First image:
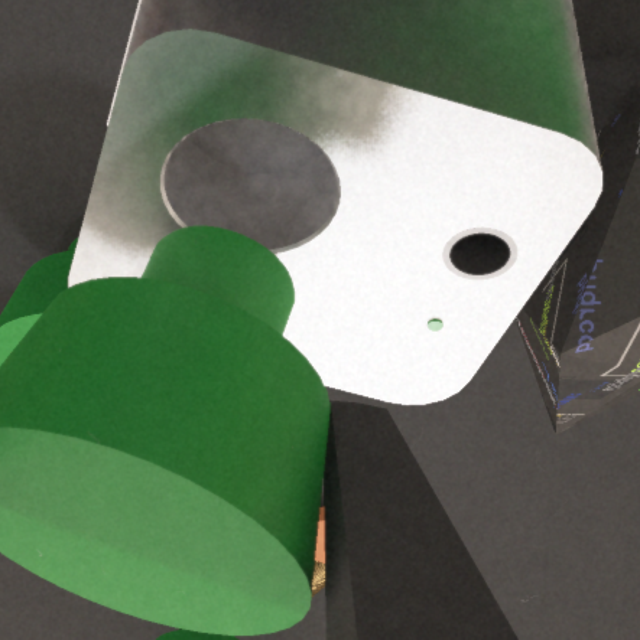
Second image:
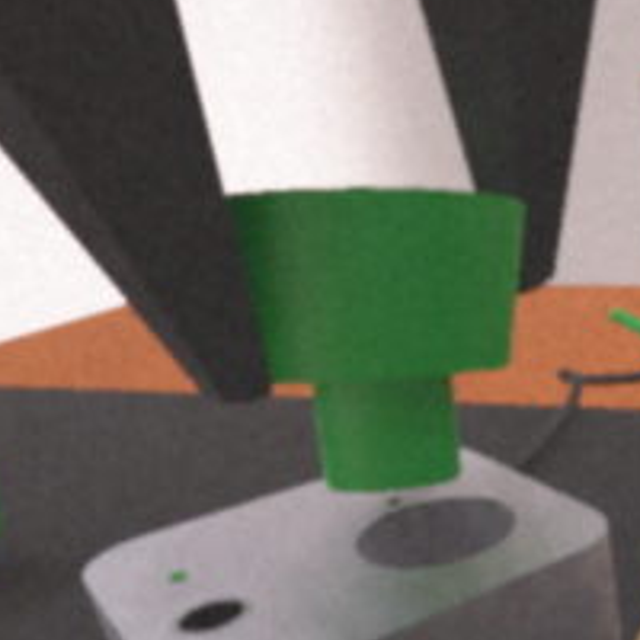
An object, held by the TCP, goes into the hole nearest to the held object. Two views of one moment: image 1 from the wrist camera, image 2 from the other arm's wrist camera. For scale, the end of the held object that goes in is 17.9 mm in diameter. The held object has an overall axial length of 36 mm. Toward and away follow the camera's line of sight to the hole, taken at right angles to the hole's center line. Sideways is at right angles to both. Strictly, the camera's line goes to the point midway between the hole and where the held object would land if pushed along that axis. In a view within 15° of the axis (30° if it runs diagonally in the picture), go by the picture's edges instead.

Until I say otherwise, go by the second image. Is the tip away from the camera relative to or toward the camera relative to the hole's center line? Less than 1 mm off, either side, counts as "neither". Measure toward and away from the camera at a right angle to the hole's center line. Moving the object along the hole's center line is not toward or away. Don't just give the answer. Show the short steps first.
The second image: tip at [396, 481], hole at [437, 530]
The first image: tip at [225, 273], hole at [249, 190]
Let g be the gap along the axis, d the offset away from the second image's camera, and s the offset to the right in the second image
s ≈ -3.9 mm
In the second image it looks 7.7 mm out along the axis: 0.91 g + 0.42 d + 0.01 s = 7.7
In the first image it looks -1.6 mm across the axis (right is positive): -0.54 d - 0.84 s = -1.6
Solving: g = 4.3 mm, d = 9.0 mm
=> Away
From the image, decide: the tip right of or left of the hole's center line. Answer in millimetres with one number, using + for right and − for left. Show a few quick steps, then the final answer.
Tip at [396, 481], hole at [437, 530]
Gap along the axis ≈ 4.4 mm
Pushed straight in, it lands at [402, 510]
Its miss has a component of 29.8 px left
Scale that way ≈ 7.68 px/mm
Offset = 29.8 / 7.68 = 3.9 mm
=> -3.9
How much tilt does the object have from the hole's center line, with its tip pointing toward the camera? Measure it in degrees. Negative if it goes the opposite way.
13
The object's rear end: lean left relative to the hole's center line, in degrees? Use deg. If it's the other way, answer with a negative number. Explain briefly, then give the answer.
Tip at [396, 481]
30 mm back along its center line: [368, 257]
If it were straight, that would be at [345, 261]
The difference has a component of 23.8 px right
At about 8.26 px/mm, that's 23.8 / 8.26 = 2.9 mm
Its rear end leans asin(2.9 / 30) = 6° that way, so its tip points left
=> -6
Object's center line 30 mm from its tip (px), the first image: [136, 489]
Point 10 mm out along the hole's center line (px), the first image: [241, 250]
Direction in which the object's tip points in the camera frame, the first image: [0.32, -0.77, 0.55]
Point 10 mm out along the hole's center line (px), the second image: [422, 461]
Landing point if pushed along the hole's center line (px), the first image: [229, 248]
